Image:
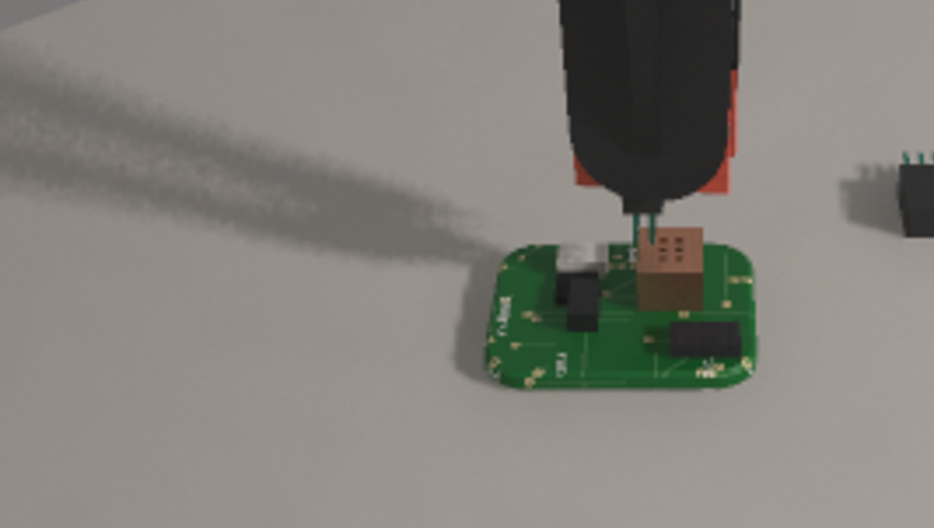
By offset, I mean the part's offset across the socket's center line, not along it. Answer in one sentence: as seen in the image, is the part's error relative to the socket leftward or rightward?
Its error is leftward.
